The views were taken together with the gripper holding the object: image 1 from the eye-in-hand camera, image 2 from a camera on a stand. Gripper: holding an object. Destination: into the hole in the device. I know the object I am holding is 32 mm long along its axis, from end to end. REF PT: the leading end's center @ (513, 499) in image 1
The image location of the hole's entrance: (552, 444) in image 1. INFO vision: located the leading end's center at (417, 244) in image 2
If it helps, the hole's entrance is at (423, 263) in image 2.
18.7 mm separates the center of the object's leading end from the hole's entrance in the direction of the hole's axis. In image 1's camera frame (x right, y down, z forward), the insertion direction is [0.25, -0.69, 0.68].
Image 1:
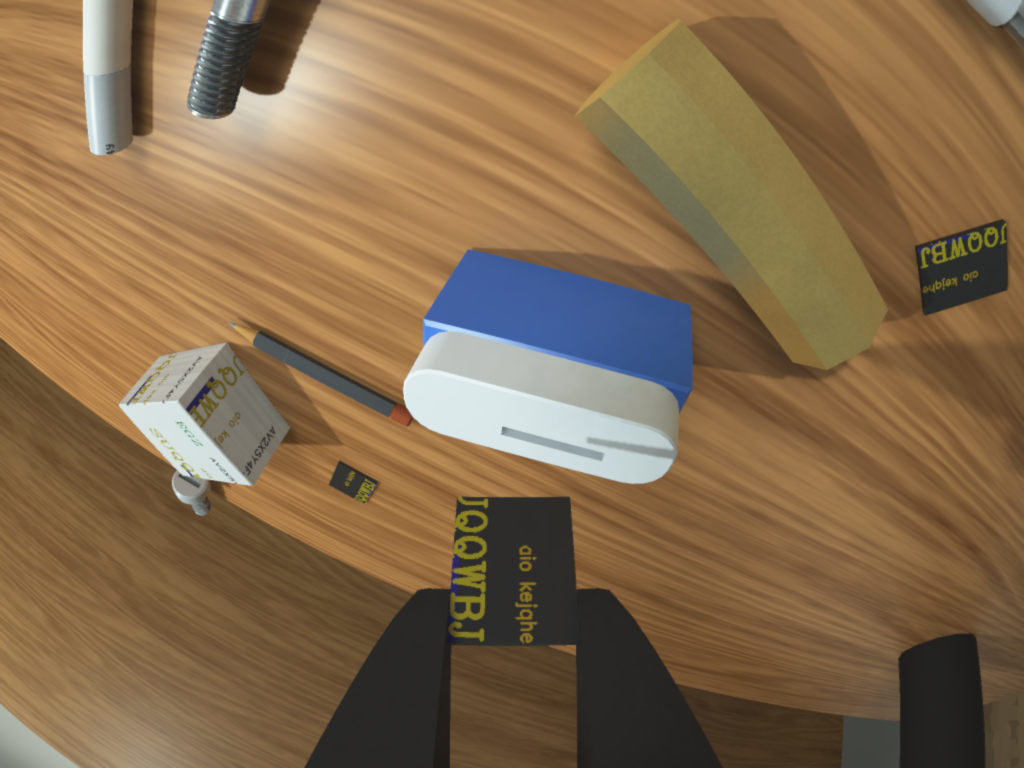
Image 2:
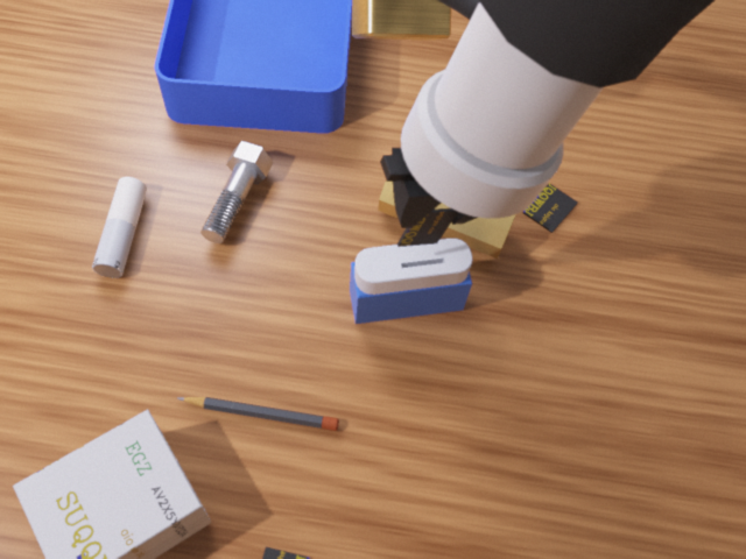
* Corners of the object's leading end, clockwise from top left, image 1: (457, 496), (570, 496), (569, 501), (458, 501)
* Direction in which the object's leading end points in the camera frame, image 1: [0.00, -0.72, 0.70]
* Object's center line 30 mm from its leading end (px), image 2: (436, 212)
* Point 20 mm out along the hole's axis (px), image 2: (427, 244)
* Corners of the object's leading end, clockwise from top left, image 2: (396, 244), (435, 241), (437, 244), (397, 247)
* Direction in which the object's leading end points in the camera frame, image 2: [-0.29, 0.51, 0.81]
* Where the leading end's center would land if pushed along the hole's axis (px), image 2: (413, 261)
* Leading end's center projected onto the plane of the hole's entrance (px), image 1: (533, 433)

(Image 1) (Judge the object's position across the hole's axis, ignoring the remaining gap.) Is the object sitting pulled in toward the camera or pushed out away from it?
Pulled in toward the camera, 1.9 mm.

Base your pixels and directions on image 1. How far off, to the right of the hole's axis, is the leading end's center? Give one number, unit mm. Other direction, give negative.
-5.1

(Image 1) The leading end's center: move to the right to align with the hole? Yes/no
Yes

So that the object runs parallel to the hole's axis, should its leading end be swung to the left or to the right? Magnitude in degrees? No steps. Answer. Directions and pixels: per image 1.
Right, 14°

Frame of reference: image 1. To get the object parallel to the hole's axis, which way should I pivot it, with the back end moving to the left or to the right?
Left

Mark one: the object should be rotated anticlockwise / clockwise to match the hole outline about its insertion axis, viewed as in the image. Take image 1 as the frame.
clockwise

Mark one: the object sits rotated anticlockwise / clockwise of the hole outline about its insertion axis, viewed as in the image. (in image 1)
anticlockwise

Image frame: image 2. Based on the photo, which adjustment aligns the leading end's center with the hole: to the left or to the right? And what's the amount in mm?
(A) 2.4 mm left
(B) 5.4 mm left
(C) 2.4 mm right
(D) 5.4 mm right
D
